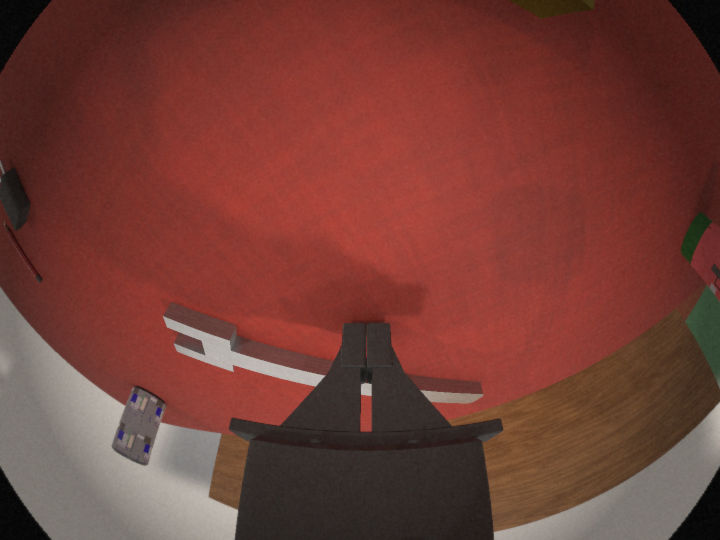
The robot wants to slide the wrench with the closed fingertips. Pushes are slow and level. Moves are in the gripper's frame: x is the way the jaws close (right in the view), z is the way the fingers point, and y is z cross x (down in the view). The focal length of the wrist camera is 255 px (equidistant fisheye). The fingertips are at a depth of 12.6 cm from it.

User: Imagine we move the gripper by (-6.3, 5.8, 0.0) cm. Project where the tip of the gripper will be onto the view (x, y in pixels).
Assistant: (277, 377)

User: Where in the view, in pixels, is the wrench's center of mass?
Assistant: (326, 374)

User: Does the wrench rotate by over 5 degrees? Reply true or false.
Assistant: true
